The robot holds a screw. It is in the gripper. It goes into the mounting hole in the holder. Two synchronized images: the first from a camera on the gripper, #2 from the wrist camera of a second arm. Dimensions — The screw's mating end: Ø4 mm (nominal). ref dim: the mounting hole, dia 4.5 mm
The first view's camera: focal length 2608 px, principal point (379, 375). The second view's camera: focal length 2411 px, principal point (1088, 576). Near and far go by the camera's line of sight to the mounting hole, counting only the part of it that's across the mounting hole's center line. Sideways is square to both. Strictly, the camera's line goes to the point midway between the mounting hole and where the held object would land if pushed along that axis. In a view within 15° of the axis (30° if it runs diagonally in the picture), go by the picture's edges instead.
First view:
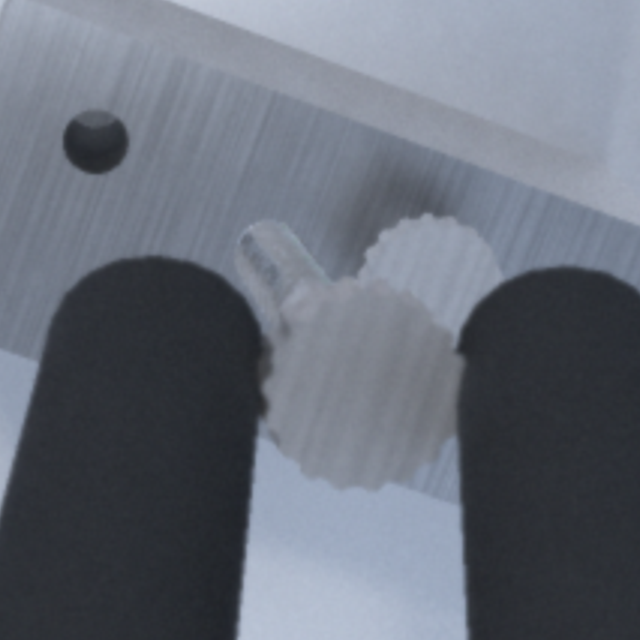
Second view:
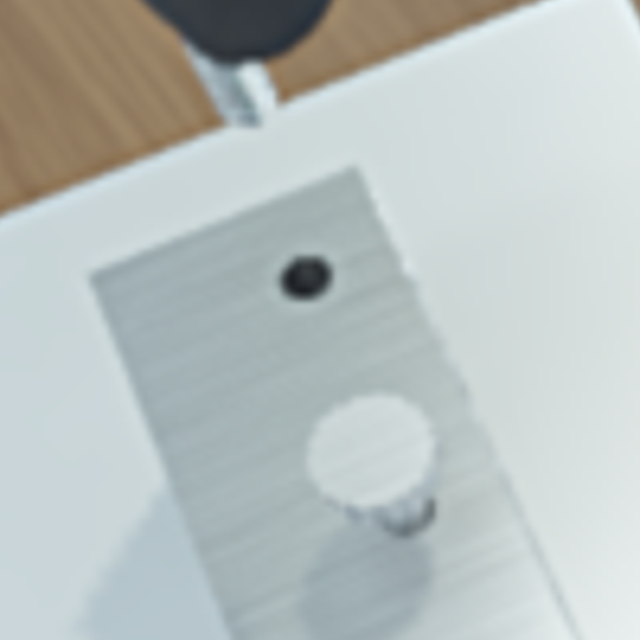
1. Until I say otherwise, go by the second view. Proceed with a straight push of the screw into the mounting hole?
No. Tilt the screw's rear end 5 degrees away from the viewer, pivoting on its tip. Shift the screw 2.6 mm to the left and 9.2 mm away from the viewer. Then guide it straight in.
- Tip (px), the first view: (268, 253)
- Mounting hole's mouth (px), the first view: (95, 141)
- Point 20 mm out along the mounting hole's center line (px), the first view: (96, 202)
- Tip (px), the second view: (248, 104)
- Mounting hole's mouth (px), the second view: (306, 278)
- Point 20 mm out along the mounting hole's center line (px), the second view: (226, 142)
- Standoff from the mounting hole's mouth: 34.4 mm
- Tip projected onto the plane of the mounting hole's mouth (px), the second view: (383, 346)
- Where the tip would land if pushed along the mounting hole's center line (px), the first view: (235, 140)
